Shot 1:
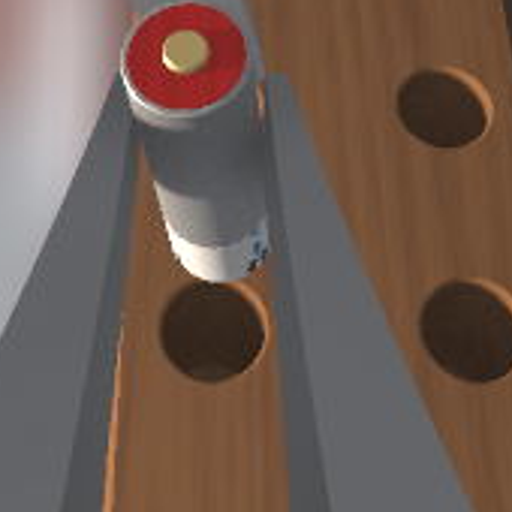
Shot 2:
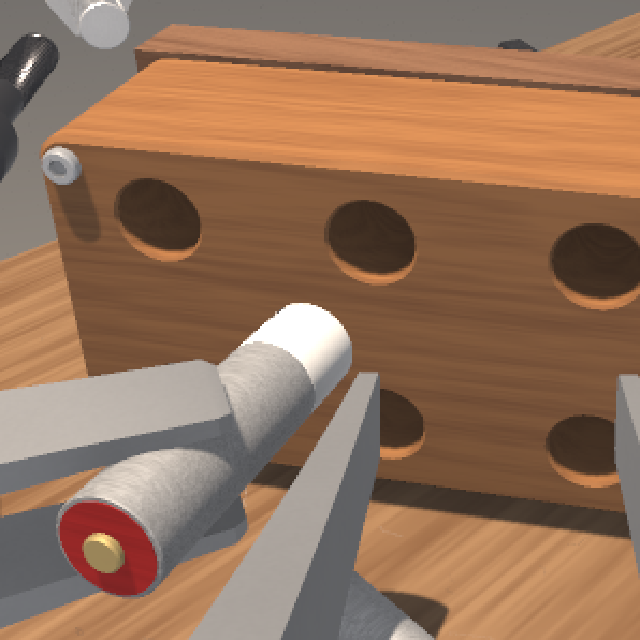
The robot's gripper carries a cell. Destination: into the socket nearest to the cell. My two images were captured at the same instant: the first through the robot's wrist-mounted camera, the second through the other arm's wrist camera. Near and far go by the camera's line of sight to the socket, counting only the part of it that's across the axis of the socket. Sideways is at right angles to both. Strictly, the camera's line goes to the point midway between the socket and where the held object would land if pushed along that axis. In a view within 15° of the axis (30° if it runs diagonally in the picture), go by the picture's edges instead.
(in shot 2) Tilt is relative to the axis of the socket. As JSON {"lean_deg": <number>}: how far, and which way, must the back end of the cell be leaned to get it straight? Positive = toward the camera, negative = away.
{"lean_deg": -2}
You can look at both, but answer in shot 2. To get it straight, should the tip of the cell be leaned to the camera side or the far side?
Lean it 2° to the camera side.
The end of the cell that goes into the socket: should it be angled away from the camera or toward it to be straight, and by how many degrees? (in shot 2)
Toward the camera, 2°
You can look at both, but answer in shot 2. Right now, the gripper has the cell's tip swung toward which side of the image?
Right
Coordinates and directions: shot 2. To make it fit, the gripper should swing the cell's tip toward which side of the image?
Left
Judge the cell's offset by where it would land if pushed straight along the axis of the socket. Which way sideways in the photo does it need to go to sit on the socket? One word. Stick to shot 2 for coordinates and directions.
left
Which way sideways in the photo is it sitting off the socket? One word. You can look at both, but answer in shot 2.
right
